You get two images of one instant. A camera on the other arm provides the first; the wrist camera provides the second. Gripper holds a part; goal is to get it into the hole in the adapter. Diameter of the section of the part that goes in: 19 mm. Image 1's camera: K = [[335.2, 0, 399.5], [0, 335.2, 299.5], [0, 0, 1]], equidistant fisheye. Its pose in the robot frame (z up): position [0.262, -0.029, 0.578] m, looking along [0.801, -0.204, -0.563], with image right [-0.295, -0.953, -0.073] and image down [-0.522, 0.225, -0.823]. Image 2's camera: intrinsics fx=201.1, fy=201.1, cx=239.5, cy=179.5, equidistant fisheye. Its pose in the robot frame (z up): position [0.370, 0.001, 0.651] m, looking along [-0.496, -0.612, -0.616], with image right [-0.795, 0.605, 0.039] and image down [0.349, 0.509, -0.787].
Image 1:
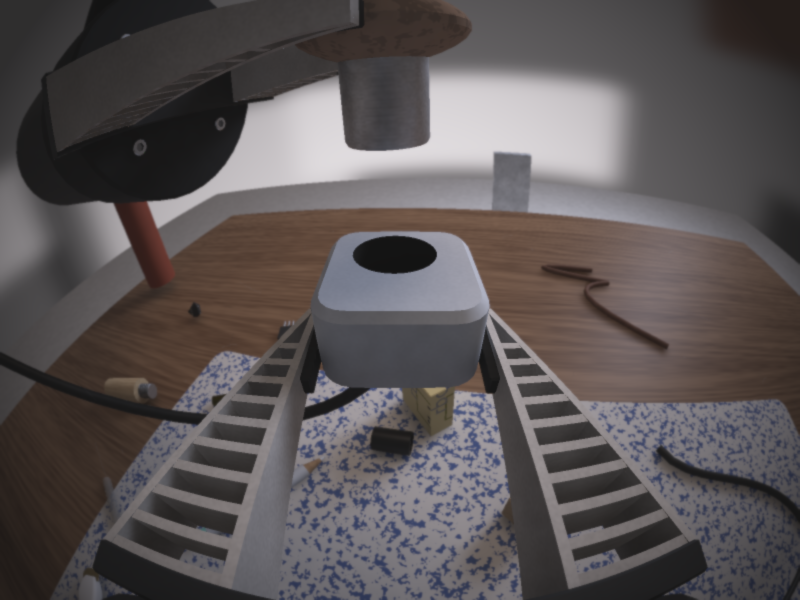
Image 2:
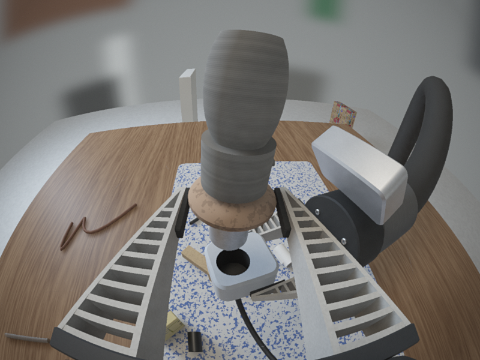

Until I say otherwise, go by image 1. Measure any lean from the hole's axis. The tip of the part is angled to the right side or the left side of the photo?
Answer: It is angled to the right side.
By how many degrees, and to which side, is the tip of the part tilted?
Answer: 2° to the right
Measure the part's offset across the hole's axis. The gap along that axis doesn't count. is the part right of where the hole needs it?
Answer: no
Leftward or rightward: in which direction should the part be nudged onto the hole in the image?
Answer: Rightward
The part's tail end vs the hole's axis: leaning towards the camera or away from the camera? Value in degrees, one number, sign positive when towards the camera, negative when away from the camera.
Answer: +5
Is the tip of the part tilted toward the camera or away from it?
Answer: away
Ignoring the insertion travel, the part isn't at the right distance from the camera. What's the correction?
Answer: Bring it closer to the camera.
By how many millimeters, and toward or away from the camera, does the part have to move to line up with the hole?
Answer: 3 mm toward the camera.
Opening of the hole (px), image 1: [394, 252]
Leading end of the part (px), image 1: [387, 141]
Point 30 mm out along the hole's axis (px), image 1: [394, 128]
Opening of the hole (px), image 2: [233, 260]
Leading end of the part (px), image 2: [228, 235]
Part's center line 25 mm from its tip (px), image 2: [232, 197]
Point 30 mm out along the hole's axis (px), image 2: [232, 228]
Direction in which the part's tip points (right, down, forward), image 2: [-0.11, 0.82, 0.57]
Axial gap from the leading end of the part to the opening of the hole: 27 mm
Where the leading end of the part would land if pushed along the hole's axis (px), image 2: [229, 264]
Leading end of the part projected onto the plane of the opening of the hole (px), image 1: [389, 247]
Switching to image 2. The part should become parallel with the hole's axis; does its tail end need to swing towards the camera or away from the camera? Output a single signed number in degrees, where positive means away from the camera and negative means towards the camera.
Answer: +1
